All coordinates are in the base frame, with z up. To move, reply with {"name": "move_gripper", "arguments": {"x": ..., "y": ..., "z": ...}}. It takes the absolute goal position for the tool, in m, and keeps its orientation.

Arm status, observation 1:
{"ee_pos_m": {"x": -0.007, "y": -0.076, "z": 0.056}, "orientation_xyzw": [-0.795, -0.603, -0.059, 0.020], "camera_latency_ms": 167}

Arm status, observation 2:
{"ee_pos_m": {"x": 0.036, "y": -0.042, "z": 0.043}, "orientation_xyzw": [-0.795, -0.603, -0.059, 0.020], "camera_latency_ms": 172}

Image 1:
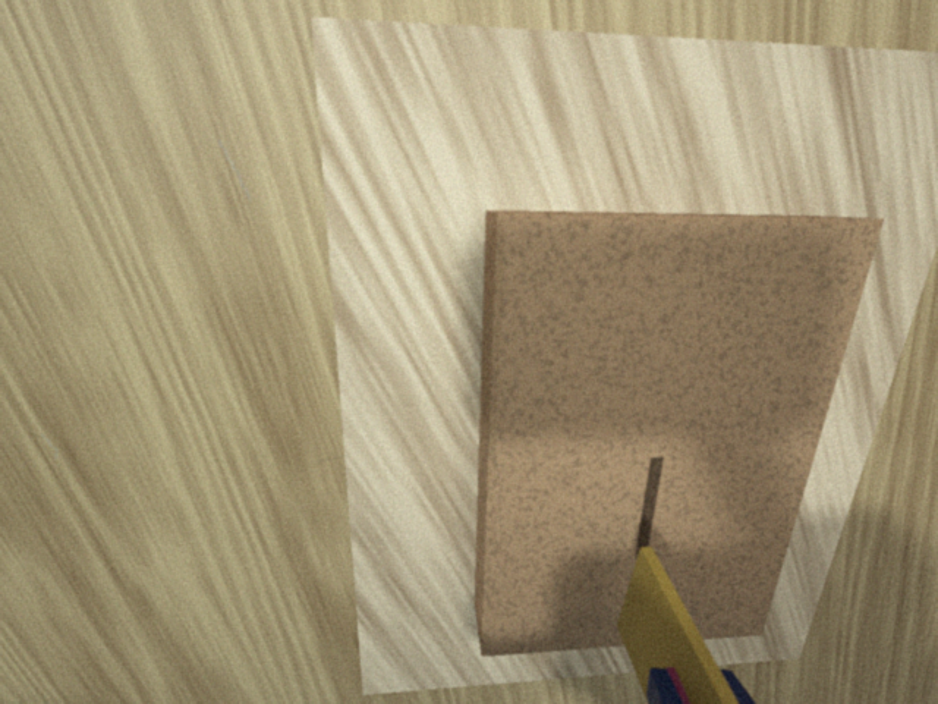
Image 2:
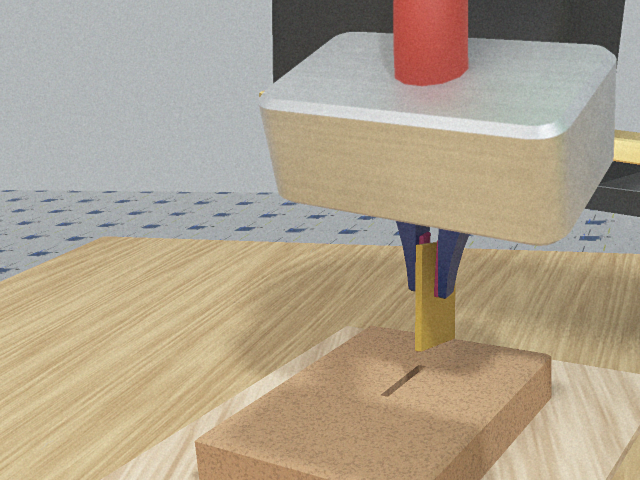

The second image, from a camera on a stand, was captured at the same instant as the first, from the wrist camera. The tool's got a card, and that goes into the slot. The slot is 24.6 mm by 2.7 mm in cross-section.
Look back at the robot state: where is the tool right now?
{"x": 0.036, "y": -0.042, "z": 0.043}
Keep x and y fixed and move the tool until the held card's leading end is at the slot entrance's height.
{"name": "move_gripper", "arguments": {"x": 0.036, "y": -0.042, "z": 0.035}}
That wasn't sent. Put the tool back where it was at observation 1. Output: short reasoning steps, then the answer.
Now at {"x": 0.036, "y": -0.042, "z": 0.043}
Move by {"x": -0.043, "y": -0.034, "z": 0.013}
x: 0.036 - 0.043 = -0.007
y: -0.042 - 0.034 = -0.076
z: 0.043 + 0.013 = 0.056
Answer: {"name": "move_gripper", "arguments": {"x": -0.007, "y": -0.076, "z": 0.056}}
